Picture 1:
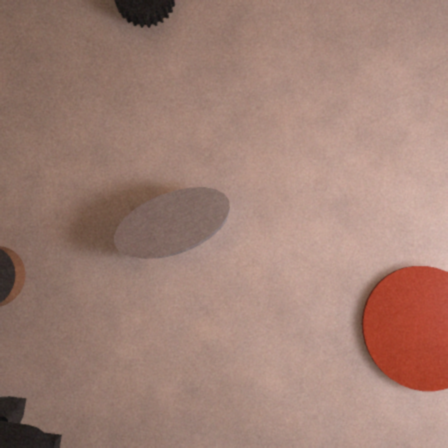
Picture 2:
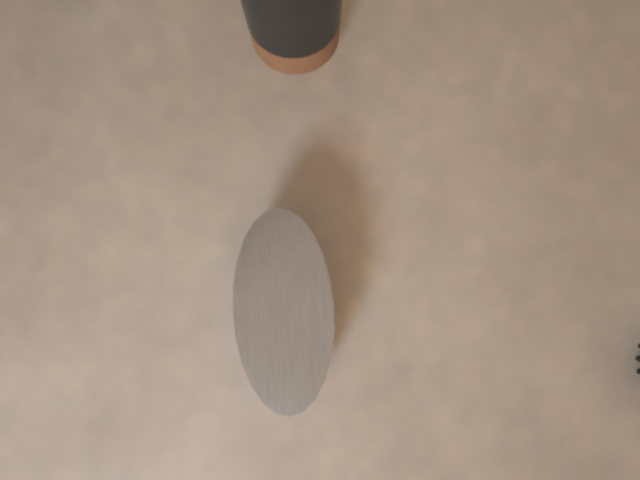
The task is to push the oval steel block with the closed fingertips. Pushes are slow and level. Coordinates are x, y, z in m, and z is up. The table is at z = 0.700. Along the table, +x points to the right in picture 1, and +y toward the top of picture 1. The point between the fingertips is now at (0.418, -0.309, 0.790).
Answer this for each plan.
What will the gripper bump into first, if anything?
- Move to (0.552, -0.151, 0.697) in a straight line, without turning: The oval steel block
